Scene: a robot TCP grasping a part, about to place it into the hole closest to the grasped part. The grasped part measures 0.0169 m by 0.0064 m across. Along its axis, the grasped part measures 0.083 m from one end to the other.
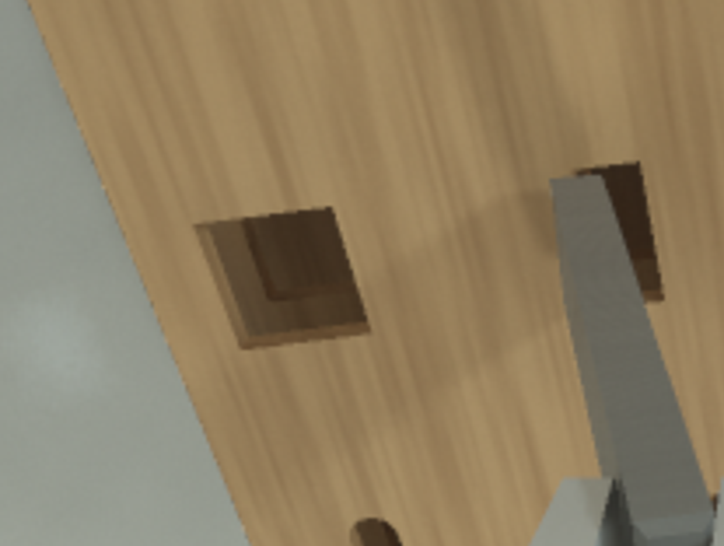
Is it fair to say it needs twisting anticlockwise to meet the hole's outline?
Yes

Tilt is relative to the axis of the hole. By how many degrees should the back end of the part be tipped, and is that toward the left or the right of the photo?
8°, toward the left.

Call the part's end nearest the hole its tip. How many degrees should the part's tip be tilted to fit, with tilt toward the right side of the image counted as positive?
8°

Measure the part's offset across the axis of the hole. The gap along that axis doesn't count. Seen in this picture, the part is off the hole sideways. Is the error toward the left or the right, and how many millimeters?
Toward the left, 4.8 mm

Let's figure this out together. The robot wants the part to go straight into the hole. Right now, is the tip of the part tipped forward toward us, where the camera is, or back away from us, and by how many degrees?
Back away from us, 2 degrees.

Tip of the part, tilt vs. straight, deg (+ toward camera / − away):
-2°

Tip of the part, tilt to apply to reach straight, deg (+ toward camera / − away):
2°
